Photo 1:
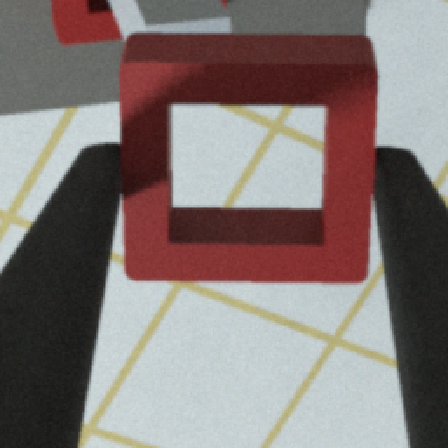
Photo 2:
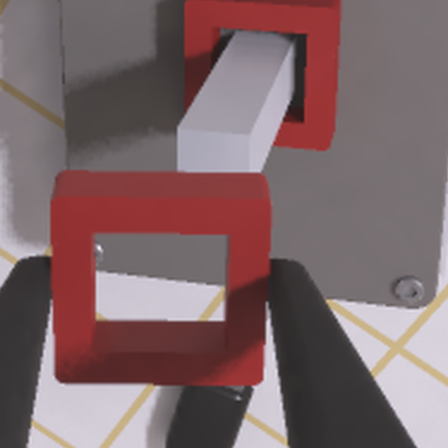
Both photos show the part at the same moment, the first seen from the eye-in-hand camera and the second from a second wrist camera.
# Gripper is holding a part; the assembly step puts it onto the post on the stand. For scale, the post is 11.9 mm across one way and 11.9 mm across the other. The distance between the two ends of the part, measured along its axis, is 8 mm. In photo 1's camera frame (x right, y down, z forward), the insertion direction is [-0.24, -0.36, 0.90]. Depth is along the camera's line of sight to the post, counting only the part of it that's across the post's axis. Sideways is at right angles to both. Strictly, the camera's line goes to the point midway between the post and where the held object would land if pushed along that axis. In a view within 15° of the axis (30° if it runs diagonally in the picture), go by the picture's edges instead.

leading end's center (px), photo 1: [247, 141]
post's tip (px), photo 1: [189, 60]
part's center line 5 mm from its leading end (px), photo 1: [247, 162]
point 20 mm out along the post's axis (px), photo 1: [220, 124]
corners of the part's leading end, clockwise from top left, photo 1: [124, 31], [373, 34], [363, 245], [130, 242]
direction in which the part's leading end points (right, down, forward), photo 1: [0.00, -0.38, 0.92]
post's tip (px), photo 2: [212, 165]
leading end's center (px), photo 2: [160, 264]
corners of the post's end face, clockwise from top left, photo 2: [177, 128], [249, 135], [248, 202], [177, 194]
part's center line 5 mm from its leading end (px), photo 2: [160, 282]
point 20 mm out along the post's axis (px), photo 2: [184, 221]
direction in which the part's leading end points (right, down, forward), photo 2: [0.00, -0.38, 0.92]
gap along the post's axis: 29.3 mm
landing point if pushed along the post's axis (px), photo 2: [204, 176]
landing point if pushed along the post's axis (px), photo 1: [198, 45]
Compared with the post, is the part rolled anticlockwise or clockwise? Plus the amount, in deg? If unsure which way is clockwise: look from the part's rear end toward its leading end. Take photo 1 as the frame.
1.1° clockwise
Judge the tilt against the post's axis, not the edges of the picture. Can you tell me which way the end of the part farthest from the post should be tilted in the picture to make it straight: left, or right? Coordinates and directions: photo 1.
Right
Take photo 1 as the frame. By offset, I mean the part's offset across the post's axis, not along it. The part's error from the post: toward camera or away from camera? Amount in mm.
Toward camera, 1.5 mm.
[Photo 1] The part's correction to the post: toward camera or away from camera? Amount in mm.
Away from camera, 1.5 mm.
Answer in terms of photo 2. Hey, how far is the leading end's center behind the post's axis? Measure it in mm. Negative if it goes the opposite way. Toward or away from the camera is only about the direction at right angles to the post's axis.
+2.5
